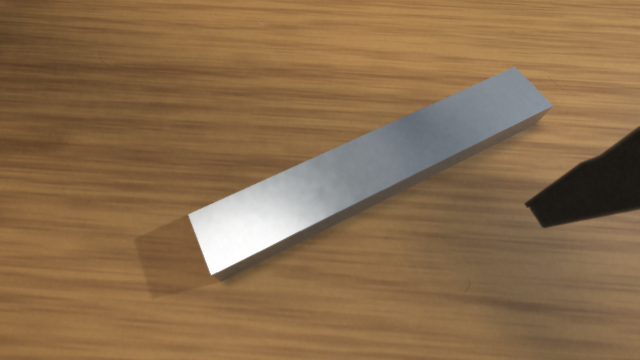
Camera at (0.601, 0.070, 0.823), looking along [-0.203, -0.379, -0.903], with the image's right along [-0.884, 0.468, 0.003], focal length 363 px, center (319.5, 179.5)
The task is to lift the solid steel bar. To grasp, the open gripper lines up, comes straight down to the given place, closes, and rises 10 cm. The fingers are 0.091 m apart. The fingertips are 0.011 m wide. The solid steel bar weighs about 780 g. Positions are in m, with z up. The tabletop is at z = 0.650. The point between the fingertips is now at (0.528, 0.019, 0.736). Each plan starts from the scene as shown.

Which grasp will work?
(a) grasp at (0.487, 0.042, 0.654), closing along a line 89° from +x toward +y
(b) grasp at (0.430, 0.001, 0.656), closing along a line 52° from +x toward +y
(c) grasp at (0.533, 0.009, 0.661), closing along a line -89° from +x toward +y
(c)

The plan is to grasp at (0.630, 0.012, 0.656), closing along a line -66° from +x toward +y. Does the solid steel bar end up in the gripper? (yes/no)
no

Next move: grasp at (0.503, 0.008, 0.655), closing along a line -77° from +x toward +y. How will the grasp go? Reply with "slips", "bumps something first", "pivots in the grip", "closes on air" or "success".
pivots in the grip

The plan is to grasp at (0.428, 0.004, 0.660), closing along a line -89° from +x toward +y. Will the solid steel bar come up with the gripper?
No

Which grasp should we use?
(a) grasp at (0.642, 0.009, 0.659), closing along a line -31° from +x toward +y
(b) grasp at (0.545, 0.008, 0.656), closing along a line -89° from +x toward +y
(b)
